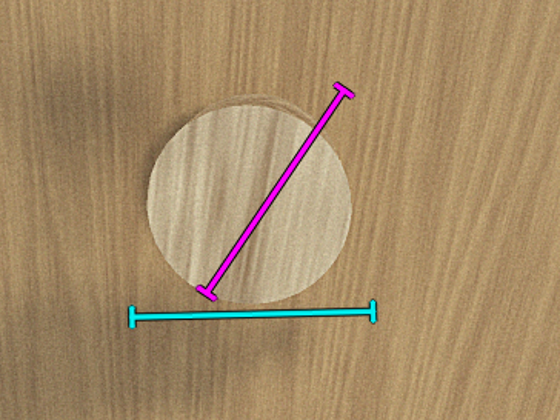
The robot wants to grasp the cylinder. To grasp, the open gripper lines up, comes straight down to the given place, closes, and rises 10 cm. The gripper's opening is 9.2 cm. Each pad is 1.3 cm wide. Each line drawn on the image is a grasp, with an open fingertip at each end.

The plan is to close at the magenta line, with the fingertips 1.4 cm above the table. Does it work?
Yes
